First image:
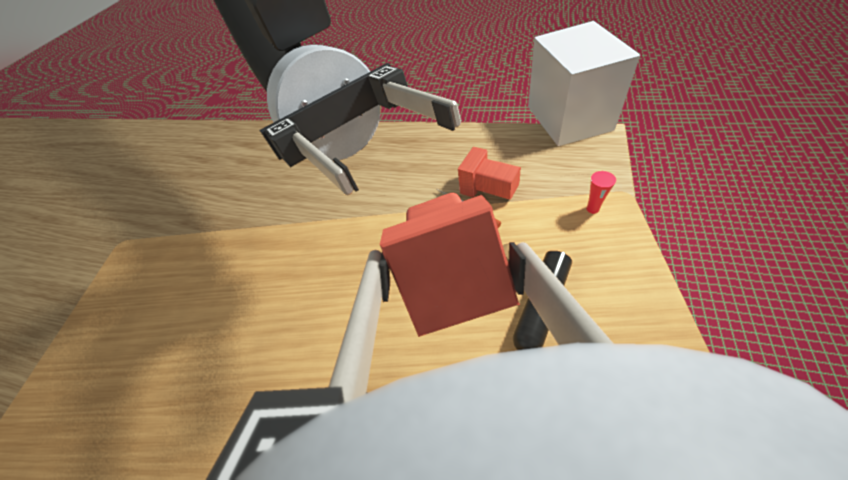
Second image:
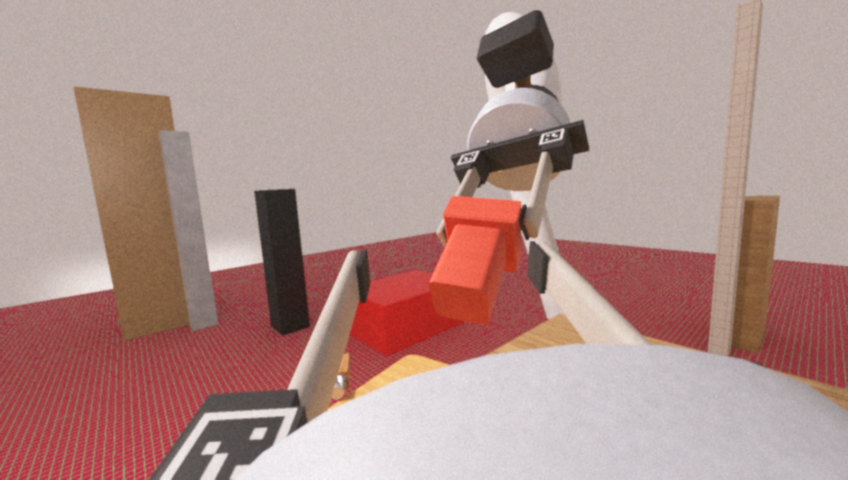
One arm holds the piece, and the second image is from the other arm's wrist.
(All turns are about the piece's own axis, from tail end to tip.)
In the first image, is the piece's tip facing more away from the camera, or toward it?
away
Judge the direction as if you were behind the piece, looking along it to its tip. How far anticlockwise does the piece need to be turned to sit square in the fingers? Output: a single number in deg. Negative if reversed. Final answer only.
-17
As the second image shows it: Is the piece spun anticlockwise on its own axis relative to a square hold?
no
